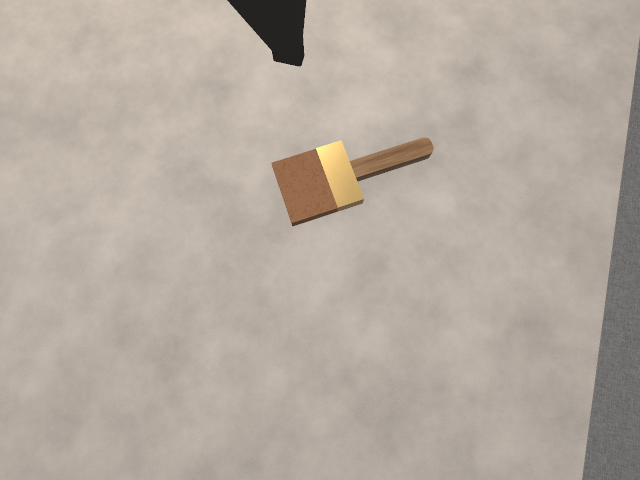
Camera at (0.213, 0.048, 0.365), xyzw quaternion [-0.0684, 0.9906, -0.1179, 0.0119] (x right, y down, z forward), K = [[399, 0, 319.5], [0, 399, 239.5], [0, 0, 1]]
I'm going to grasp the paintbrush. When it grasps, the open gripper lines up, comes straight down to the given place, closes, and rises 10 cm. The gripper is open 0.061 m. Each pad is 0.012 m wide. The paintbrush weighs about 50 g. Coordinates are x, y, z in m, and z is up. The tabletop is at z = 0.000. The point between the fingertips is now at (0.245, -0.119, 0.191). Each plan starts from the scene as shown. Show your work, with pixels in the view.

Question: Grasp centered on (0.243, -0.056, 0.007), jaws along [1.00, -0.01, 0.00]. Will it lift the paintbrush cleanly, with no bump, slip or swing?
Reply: Open fingertips: (274, 214) and (338, 223)
Their height above the table: 0.007 m
Way in: clear.
The fingers overlap it by 0.005 m from their tips.
They meet a corner or a slope.
That's too steep for friction to hold.
Answer: No.

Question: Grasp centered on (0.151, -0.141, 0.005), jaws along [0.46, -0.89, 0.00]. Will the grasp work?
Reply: Open fingertips: (400, 122) and (424, 176)
Their height above the table: 0.005 m
Way in: clear.
The fingers overlap it by 0.007 m from their tips.
Width at the pads: 0.017 m
Once gripped, the pads press on it head-on.
Weight: about 50 g
Center of mass: (340, 175), 0.076 m horizontally from the middle of where it's gripped
The pads can hold that.
Answer: Yes
